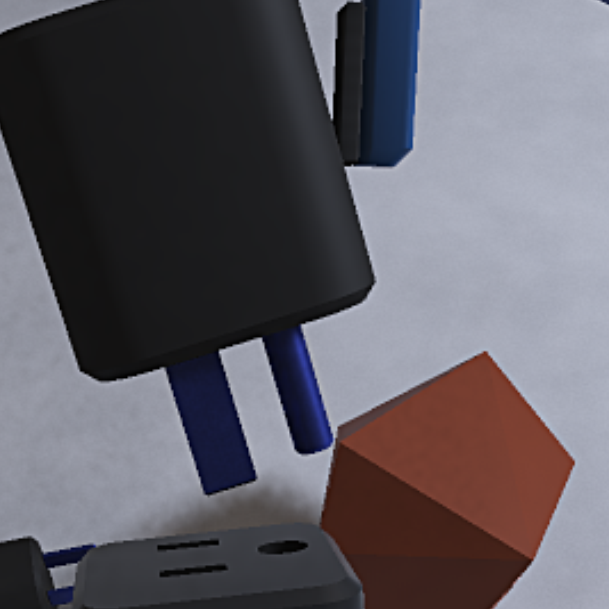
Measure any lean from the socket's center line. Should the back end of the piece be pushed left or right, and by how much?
Right, 11.5°
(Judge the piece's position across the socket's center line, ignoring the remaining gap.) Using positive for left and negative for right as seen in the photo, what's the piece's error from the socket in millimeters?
-5.1 mm
